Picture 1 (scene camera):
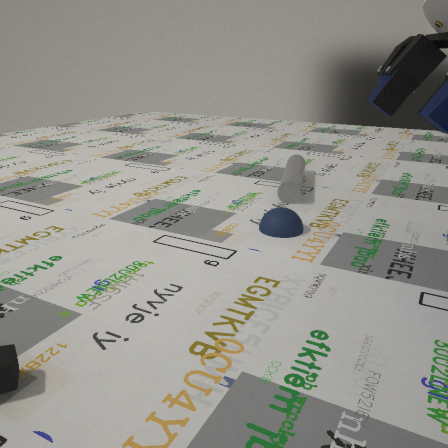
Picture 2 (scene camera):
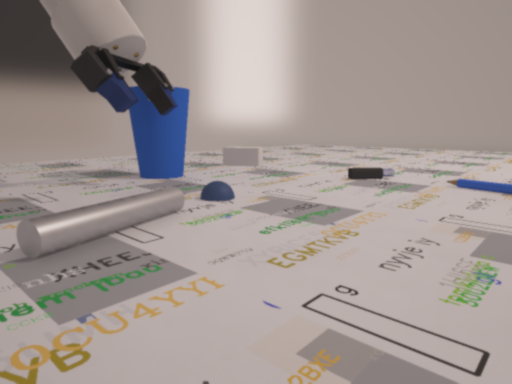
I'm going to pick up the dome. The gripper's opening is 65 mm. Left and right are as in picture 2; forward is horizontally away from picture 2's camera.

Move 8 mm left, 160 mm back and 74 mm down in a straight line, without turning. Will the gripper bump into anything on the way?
Yes
